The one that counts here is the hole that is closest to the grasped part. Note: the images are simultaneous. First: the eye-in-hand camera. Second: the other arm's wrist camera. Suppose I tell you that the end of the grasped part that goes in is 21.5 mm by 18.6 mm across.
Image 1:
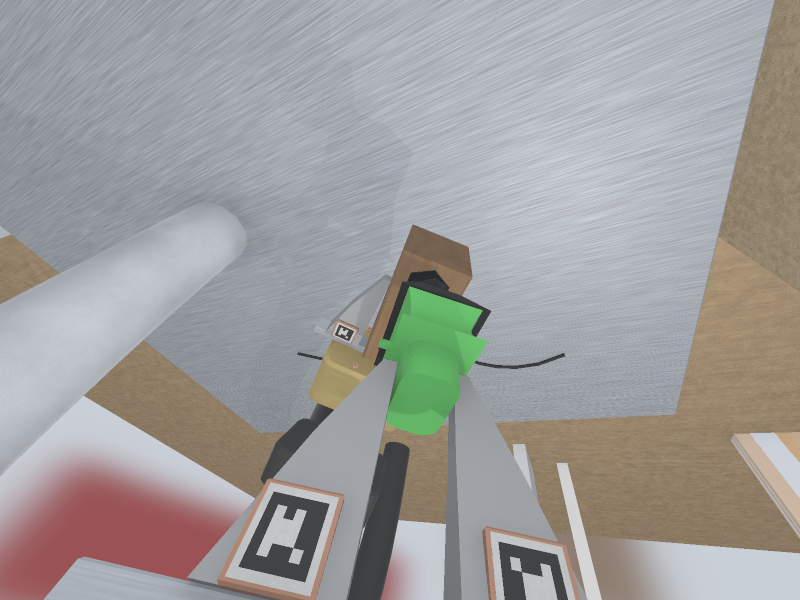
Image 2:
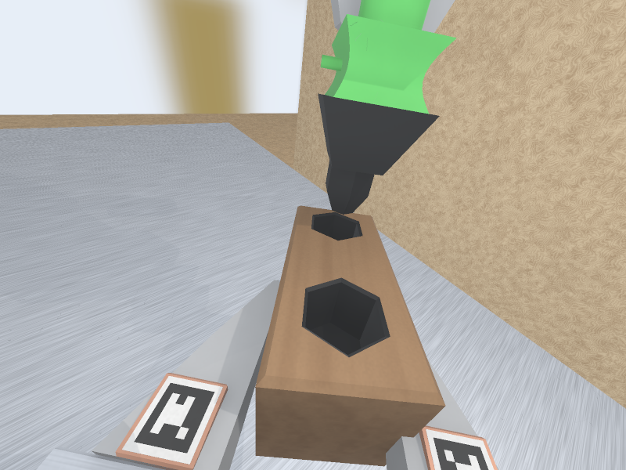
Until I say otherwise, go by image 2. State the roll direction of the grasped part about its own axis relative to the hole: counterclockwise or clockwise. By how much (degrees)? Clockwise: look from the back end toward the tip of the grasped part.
Counterclockwise, 3°

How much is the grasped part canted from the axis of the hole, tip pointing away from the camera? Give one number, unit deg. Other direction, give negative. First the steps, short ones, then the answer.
If it were straight, the grasped part would be seen about 66° from end-on
It's seen about 66° from end-on
Its back end leans 66 - 66 = 0°
Answer: 0

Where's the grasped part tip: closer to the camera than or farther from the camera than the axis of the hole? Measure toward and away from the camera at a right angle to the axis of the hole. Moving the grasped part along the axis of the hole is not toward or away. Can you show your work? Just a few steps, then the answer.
Image 2: tip at [341, 209], hole at [336, 224]
Image 1: tip at [432, 287], hole at [425, 289]
Let g be the gap along the axis, d the offset away from image 2's camera, and s the offset to the right in image 2
s ≈ 0.8 mm
In image 2 it looks 7.9 mm out along the axis: 0.88 g + 0.48 d = 7.9
In image 1 it looks -1.8 mm out along the axis: 0.51 g - 0.79 d + 0.35 s = -1.8
Solving: g = 5.6 mm, d = 6.2 mm
Answer: Farther
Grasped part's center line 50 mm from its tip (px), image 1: [426, 348]
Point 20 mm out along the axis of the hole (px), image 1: [422, 308]
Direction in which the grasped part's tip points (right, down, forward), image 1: [0.13, -0.53, 0.84]
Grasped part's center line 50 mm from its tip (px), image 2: [369, 87]
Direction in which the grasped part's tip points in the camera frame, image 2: [-0.15, 0.84, 0.53]
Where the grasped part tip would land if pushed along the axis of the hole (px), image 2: [339, 219]
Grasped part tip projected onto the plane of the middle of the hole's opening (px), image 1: [432, 282]

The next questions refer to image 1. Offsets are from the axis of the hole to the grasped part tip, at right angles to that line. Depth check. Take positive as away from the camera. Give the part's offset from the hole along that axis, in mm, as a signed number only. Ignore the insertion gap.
-5.4

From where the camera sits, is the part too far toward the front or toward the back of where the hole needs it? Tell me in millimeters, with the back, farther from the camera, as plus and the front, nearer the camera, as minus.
-5.4 mm
